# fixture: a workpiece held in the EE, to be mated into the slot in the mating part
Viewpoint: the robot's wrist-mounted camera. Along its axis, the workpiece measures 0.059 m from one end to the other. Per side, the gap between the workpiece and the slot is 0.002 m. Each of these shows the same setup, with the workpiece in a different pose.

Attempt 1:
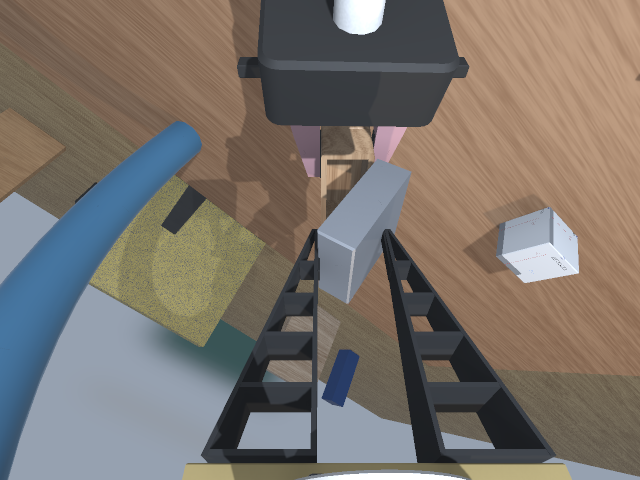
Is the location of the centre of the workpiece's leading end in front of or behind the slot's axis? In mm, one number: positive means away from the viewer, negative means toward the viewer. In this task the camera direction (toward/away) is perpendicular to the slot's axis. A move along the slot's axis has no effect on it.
-4
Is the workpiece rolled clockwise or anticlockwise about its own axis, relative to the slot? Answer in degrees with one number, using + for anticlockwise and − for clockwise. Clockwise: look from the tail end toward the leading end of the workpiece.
0
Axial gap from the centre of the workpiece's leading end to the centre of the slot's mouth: 12 mm

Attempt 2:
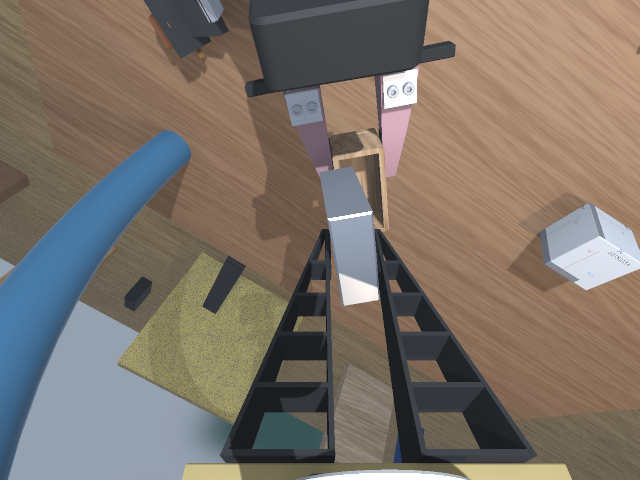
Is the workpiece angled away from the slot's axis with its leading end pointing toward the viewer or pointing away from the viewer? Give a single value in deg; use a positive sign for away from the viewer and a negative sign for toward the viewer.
7
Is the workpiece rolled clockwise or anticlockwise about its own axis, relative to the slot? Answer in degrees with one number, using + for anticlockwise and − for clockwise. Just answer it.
-1
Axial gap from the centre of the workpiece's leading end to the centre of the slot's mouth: 8 mm

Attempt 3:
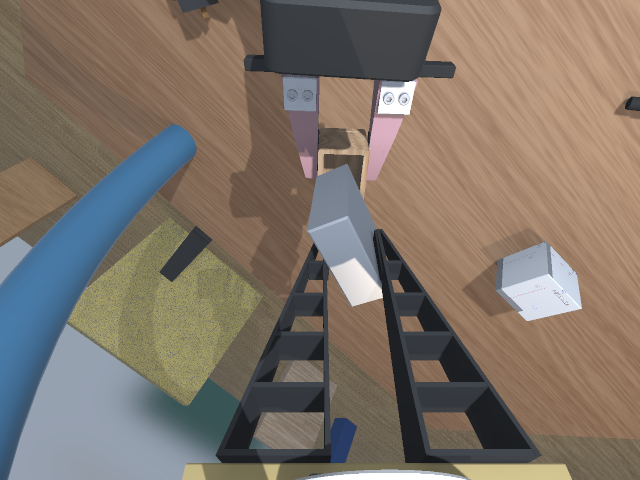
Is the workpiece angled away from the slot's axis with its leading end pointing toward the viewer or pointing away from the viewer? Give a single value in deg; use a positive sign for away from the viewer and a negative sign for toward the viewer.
6
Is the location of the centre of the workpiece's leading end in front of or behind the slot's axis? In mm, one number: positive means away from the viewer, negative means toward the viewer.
1
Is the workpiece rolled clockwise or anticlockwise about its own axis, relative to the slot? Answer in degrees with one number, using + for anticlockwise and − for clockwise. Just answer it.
27
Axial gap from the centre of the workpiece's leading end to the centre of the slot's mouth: 11 mm

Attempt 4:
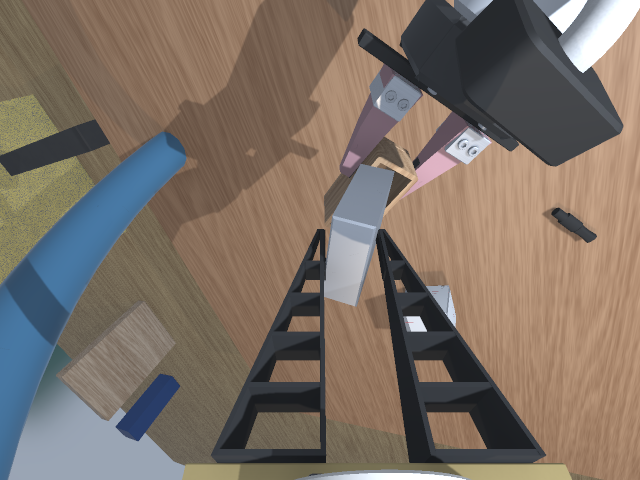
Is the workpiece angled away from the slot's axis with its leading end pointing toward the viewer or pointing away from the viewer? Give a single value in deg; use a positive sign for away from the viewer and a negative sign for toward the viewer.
13
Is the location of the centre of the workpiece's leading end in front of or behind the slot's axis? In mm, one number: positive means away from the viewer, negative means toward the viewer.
-4
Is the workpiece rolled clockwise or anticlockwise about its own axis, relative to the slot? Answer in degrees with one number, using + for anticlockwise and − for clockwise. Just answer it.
26
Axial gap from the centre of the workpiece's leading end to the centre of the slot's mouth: 7 mm

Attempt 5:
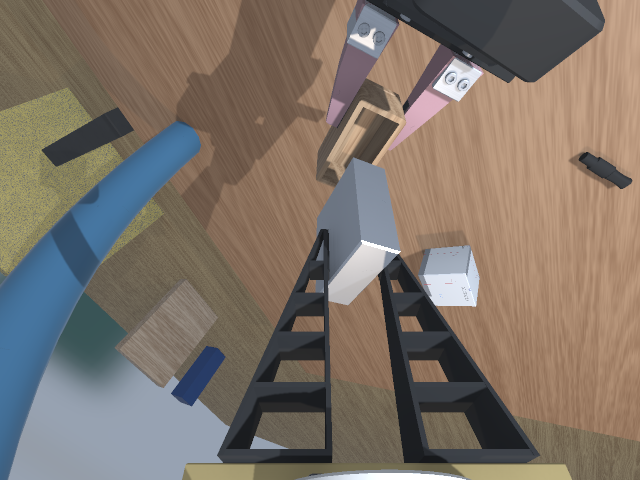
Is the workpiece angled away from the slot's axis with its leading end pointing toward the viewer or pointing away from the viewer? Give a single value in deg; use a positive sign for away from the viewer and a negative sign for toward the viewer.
0
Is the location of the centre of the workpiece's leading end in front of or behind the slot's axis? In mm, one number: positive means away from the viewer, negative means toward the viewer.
12
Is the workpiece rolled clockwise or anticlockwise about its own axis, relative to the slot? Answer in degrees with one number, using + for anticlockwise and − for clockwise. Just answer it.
2
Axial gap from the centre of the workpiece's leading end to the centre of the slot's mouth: 22 mm

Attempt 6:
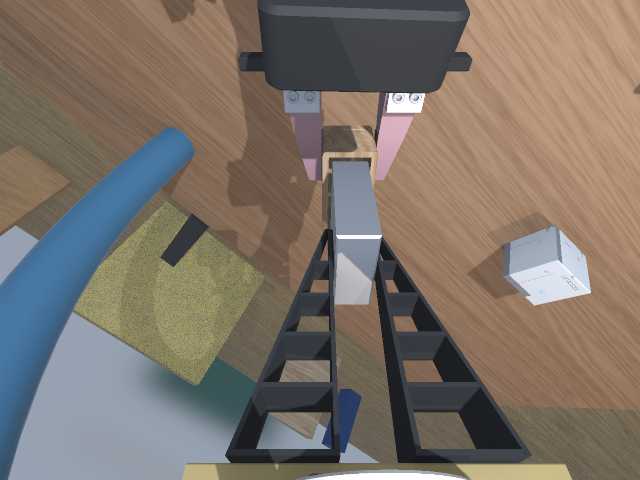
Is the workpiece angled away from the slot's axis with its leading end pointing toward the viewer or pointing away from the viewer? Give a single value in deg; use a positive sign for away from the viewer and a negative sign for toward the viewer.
0
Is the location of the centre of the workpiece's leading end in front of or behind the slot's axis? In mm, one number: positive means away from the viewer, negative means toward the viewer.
0
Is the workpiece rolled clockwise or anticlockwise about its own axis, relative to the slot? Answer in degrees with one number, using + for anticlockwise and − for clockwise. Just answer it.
0
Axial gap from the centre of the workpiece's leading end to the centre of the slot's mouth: 0 mm
